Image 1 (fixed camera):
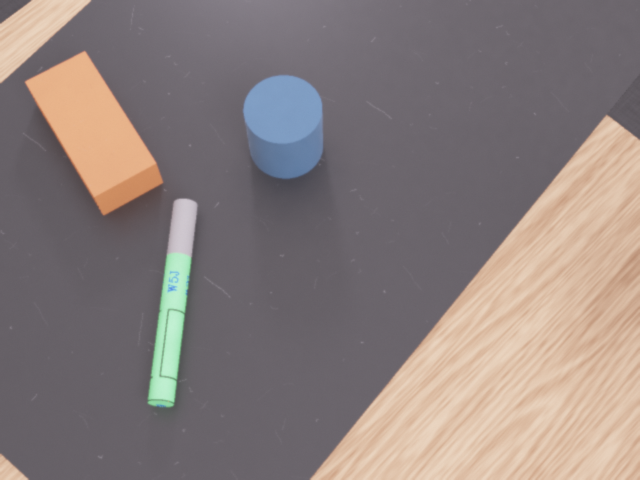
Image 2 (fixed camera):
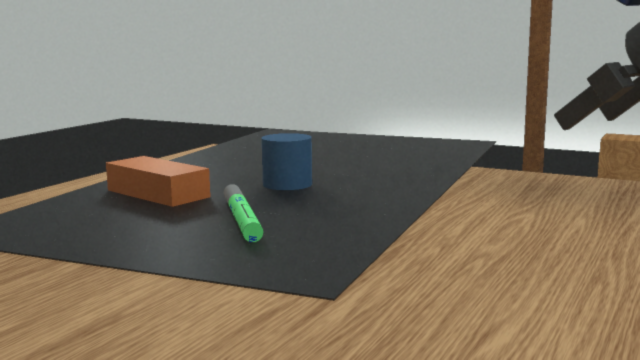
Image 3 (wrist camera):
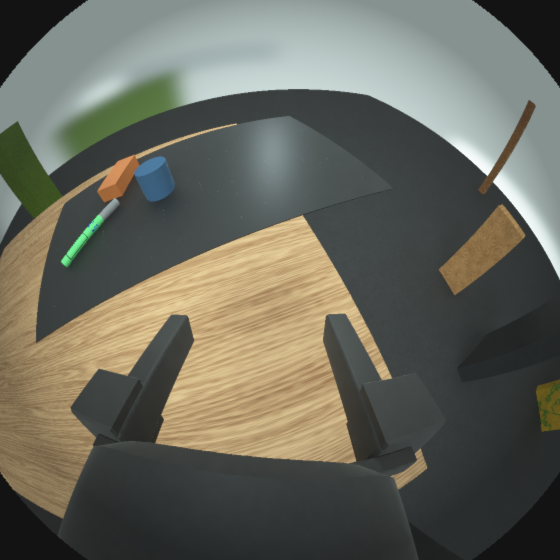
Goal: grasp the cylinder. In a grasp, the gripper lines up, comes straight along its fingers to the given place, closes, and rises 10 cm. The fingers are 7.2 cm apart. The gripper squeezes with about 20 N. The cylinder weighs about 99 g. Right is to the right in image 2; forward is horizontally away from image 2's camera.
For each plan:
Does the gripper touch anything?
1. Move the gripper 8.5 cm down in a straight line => Yes.
